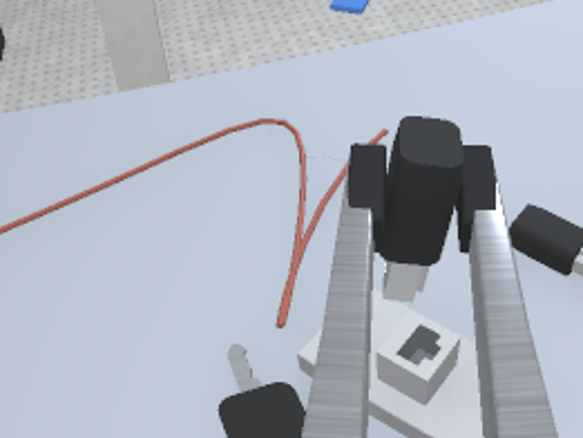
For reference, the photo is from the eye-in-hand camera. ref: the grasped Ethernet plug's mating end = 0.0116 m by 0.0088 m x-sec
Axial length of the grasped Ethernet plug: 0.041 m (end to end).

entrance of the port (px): (419, 344)
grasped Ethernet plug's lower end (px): (397, 282)
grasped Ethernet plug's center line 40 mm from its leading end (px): (429, 146)
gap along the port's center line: 38.1 mm
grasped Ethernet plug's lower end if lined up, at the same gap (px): (423, 267)
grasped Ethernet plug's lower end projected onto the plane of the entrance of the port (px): (397, 357)
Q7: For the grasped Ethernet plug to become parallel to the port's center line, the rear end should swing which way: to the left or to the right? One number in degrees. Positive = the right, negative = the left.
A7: -8
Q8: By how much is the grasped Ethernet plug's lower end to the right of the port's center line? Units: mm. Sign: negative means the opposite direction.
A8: -5.7
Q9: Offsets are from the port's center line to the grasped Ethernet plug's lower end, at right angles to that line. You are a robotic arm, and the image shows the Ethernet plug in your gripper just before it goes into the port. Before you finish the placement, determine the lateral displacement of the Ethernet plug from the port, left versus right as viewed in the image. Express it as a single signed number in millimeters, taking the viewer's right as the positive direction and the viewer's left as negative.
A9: -5.7 mm
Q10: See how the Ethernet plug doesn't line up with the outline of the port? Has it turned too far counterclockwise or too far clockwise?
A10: counterclockwise
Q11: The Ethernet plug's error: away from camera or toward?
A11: Toward the camera.
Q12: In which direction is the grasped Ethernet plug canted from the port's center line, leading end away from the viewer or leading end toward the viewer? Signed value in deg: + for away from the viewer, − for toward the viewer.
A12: -7
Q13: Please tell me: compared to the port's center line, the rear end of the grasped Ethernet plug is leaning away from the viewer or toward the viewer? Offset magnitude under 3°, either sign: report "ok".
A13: away
